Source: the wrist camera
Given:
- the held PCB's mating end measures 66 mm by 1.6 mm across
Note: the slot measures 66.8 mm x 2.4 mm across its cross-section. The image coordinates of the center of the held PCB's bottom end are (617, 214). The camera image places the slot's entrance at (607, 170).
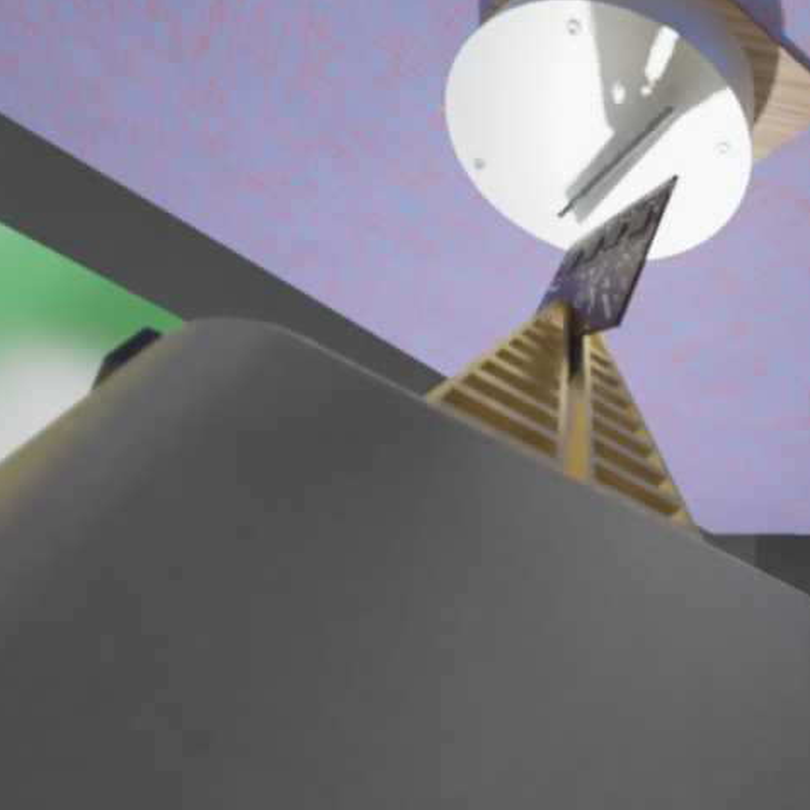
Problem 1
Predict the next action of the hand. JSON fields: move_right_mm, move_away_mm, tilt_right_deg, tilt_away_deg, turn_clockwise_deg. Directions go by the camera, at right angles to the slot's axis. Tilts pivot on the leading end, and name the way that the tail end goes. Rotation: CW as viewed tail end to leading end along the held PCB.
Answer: {"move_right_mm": -8.1, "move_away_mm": -4.2, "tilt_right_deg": 5, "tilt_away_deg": -11, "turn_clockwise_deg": 1}

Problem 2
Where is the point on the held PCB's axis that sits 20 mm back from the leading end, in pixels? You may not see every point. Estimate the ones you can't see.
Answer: (592, 265)

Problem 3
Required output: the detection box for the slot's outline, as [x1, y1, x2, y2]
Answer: [556, 107, 673, 218]

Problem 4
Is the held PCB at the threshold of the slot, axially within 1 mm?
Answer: no

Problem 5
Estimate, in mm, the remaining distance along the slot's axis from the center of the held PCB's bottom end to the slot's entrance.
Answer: 13.4 mm

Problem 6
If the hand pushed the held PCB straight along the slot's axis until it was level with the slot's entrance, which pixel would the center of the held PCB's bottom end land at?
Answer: (626, 187)

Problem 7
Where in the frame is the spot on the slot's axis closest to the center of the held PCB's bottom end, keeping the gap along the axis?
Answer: (596, 196)
